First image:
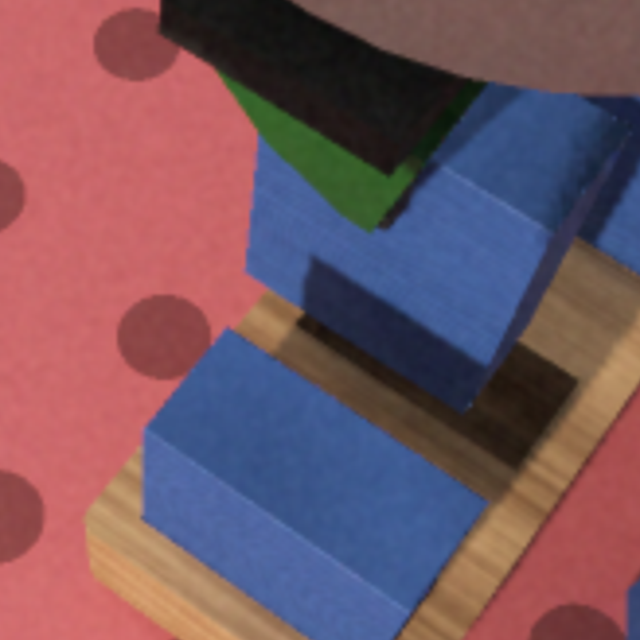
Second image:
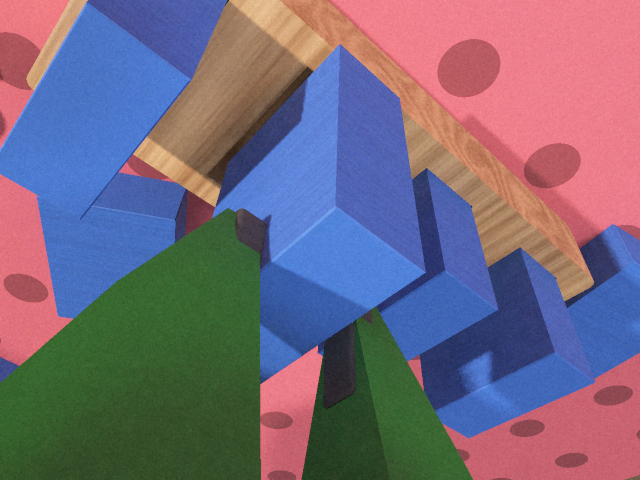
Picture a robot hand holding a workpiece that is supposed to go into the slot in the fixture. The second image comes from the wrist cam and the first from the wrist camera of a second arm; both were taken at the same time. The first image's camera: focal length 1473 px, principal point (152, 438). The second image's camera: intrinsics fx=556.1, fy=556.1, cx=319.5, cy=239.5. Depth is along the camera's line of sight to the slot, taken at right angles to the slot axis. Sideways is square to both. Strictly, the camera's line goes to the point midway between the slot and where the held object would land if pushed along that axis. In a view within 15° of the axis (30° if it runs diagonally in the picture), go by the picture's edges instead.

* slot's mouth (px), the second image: (282, 147)
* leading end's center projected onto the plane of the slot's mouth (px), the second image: (310, 119)
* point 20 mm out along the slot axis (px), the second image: (275, 194)
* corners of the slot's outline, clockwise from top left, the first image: (361, 240), (580, 380), (516, 470), (294, 324)
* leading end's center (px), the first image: (384, 300)
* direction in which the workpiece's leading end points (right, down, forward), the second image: [0.04, -0.66, 0.75]
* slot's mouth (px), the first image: (436, 352)
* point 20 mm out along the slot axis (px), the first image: (461, 296)

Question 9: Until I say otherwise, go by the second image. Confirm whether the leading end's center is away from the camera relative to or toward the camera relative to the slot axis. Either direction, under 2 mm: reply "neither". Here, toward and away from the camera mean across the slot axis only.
toward

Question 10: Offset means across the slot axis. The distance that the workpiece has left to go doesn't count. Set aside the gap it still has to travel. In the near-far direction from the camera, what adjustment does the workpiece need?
Move it farther from the camera.
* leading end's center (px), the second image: (309, 131)
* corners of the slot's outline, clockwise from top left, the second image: (307, 66), (366, 117), (262, 212), (206, 175)
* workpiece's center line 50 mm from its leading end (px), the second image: (294, 277)

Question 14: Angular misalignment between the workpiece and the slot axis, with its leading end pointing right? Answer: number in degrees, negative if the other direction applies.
0
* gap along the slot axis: 5.3 mm
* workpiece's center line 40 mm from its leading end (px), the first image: (424, 168)
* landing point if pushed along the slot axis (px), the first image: (379, 314)

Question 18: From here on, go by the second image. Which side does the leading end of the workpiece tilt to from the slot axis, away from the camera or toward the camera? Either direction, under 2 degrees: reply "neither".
neither

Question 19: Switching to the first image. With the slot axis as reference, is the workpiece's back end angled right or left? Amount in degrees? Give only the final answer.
left, 1 degree

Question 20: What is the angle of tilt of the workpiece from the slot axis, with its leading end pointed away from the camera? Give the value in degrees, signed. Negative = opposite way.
1
